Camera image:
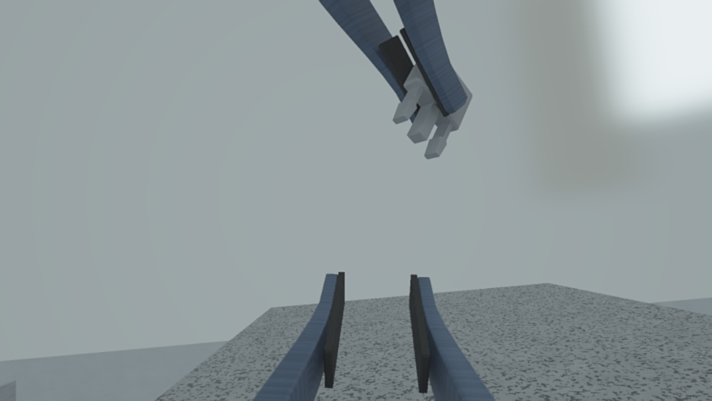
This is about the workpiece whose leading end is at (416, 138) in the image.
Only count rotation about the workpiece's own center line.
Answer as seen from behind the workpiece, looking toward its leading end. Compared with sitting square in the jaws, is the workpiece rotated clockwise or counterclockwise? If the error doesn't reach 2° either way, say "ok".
counterclockwise

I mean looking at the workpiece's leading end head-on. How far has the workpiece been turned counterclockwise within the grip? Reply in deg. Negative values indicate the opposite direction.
-3.6

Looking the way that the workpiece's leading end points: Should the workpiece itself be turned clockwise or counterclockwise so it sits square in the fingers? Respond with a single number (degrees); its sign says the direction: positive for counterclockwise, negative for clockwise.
-3.6

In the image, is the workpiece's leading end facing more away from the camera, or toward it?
toward
